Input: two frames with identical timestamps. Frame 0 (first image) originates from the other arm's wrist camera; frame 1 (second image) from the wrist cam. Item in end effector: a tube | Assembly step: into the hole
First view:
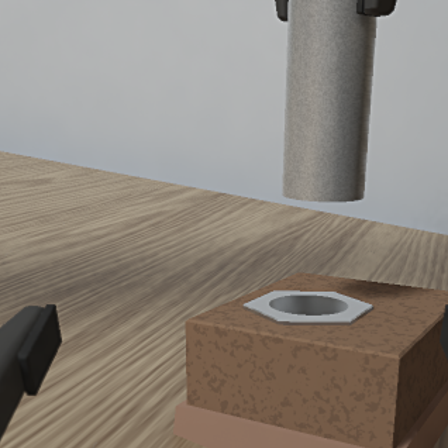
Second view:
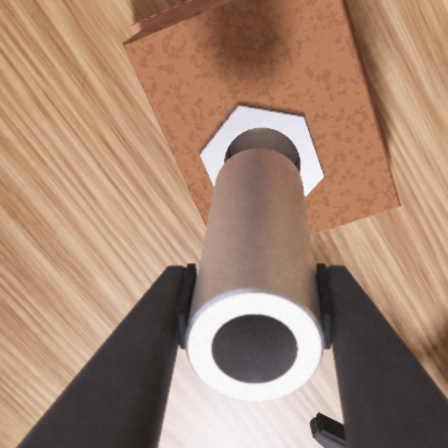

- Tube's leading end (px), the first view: (322, 196)
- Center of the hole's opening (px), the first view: (308, 304)
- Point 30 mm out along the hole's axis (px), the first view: (312, 215)
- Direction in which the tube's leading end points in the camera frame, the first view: [-0.02, 0.94, 0.34]
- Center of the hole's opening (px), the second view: (262, 165)
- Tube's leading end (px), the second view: (259, 191)
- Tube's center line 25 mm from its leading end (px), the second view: (258, 228)
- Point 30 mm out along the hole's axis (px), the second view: (258, 197)
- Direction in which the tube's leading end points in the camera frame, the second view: [0.00, -0.52, 0.85]
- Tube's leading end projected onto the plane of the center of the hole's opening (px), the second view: (263, 154)
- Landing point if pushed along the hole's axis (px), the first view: (318, 302)

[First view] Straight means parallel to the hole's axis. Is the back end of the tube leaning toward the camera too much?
Yes

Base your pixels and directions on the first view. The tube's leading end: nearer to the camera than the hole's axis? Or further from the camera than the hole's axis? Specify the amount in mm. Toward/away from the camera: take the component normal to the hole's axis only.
2.7 mm further

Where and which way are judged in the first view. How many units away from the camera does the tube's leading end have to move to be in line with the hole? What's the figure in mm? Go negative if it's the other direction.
-2.7

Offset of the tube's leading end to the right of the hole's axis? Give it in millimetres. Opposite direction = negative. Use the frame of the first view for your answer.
3.2

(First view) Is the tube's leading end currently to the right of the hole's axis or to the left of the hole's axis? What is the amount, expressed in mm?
3.2 mm right
